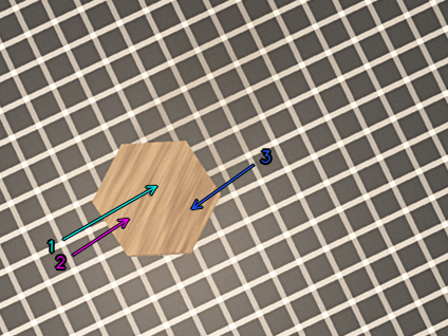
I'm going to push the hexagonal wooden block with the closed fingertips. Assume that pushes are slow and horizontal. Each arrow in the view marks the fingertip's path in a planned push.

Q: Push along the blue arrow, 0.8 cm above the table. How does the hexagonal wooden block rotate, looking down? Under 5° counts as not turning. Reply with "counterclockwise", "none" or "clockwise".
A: clockwise
